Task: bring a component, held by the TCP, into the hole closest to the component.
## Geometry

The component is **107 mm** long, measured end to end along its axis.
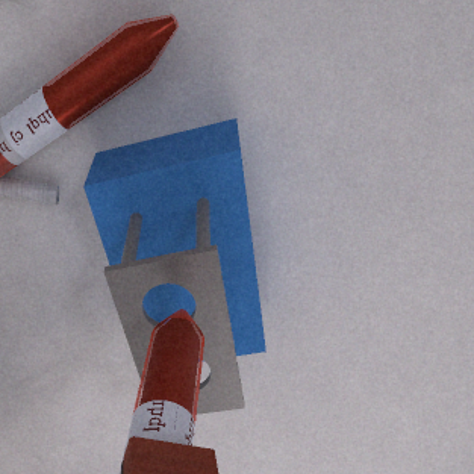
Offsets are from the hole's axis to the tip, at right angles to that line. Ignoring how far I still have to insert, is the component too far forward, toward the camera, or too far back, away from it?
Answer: It's too far forward.
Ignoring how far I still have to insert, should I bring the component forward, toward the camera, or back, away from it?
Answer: I should bring it back.
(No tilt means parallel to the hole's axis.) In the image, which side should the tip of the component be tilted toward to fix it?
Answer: Left
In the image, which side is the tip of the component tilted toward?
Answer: Right
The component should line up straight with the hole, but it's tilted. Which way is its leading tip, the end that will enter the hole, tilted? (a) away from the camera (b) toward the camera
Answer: a
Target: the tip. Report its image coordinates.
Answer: (182, 314)
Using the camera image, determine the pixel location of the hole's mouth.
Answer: (168, 307)
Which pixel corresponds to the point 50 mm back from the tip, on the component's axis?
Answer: (164, 415)
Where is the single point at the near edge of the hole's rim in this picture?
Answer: (170, 283)
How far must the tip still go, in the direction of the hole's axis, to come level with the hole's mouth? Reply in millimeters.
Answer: 8.3 mm
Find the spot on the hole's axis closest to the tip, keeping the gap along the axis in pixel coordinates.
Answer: (167, 321)
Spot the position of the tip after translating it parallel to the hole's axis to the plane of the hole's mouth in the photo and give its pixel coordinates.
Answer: (182, 300)
